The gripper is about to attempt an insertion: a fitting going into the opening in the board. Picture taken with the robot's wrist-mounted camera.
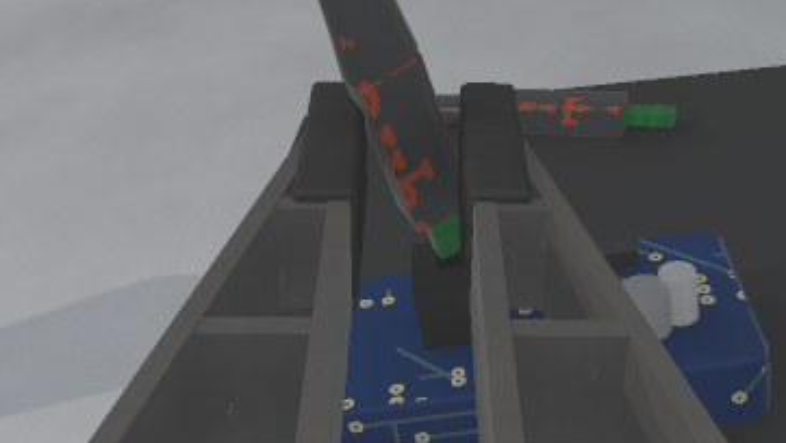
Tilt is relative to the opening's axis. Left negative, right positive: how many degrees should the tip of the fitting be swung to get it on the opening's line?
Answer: -6°
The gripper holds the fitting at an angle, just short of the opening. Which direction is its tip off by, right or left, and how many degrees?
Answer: Right, 6 degrees
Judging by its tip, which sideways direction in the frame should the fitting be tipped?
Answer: Left
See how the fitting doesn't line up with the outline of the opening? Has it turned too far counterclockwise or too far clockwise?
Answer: counterclockwise
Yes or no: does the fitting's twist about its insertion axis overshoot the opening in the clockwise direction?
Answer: No
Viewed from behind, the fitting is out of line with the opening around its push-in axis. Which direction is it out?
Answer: Counterclockwise
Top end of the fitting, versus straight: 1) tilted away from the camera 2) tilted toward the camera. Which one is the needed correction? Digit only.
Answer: 1
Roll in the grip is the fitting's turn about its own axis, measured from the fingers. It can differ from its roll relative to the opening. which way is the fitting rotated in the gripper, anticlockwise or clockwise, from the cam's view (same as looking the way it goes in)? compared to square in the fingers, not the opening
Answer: anticlockwise
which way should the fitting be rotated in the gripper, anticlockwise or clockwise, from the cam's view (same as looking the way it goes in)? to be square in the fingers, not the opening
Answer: clockwise
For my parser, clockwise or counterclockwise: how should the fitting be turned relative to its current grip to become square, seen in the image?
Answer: clockwise
